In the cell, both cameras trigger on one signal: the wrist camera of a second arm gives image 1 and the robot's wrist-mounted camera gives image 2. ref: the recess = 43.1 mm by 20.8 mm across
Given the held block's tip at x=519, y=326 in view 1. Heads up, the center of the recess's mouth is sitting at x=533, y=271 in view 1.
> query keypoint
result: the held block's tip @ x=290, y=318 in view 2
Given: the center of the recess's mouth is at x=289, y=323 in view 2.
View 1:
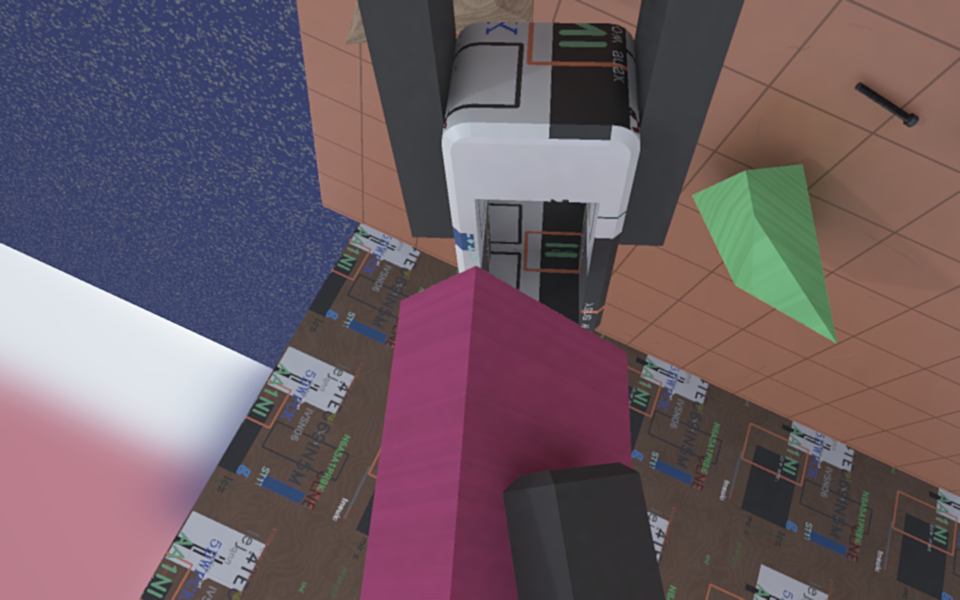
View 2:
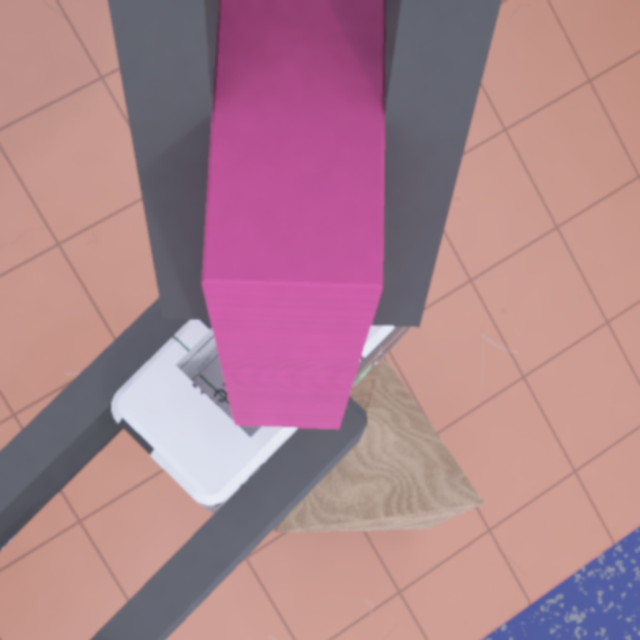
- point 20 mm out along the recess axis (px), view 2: x=289, y=291
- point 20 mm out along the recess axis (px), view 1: x=529, y=365
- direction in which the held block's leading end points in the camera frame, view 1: [0.06, -0.88, 0.48]

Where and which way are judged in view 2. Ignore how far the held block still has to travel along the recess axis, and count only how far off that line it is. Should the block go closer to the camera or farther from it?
Farther

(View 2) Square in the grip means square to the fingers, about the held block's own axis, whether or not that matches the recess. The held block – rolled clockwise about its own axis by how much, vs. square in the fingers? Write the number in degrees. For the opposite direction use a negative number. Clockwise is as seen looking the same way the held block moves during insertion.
0

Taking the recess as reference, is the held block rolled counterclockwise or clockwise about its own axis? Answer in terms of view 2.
counterclockwise
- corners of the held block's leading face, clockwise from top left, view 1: x=401, y=299, x=475, y=263, x=626, y=350, x=552, y=372
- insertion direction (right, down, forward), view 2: [0.05, 0.19, 0.98]
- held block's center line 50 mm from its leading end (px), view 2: x=295, y=190
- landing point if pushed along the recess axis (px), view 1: x=522, y=265
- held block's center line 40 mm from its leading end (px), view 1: x=510, y=561
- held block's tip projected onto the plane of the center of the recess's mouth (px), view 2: x=290, y=337

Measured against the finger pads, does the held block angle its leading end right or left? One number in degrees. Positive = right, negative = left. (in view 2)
0

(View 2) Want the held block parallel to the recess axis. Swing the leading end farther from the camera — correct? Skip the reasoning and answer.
yes

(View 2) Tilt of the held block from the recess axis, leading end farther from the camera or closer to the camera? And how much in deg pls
closer, 2°
